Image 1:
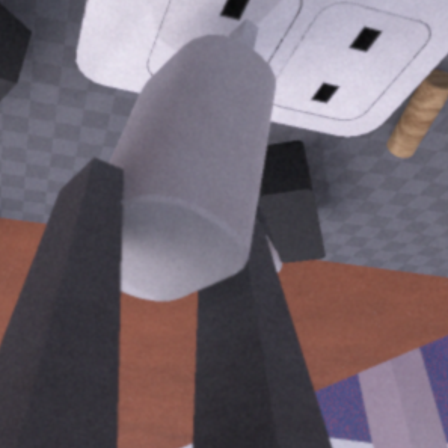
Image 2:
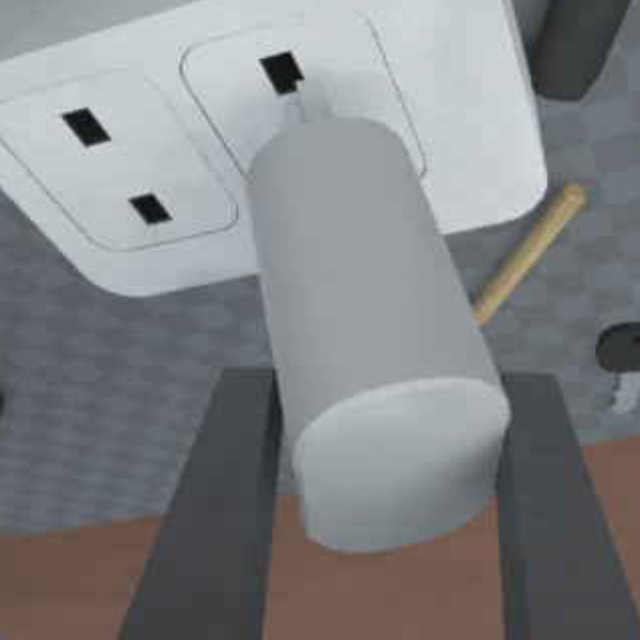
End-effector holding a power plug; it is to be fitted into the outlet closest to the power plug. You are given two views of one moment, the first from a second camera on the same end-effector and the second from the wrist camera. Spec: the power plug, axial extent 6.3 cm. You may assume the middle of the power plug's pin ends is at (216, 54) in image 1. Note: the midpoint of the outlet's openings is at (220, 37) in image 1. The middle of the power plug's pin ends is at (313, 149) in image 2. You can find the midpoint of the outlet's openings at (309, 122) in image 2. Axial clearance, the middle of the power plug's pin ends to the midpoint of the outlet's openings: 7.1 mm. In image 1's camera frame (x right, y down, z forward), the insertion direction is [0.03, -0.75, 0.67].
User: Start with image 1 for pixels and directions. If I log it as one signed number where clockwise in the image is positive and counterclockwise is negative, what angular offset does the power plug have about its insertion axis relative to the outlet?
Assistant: 19°

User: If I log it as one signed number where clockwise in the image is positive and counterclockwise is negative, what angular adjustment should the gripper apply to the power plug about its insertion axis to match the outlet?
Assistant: -19°

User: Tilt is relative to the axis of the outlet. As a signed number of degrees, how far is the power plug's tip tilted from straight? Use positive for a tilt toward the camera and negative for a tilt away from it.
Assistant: -7°

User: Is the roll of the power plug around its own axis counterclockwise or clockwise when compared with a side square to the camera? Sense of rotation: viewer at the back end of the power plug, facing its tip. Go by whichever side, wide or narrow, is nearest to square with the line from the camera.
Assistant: clockwise

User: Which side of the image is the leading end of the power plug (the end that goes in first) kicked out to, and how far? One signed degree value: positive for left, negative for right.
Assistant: -13°

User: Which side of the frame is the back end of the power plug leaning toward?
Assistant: Left
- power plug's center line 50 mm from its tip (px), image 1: (171, 201)
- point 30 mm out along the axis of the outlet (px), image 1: (226, 120)
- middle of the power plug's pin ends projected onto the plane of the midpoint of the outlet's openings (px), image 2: (316, 121)
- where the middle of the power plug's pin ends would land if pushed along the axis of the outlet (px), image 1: (215, 36)

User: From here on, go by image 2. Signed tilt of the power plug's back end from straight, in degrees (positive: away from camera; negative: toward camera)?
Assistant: -6°
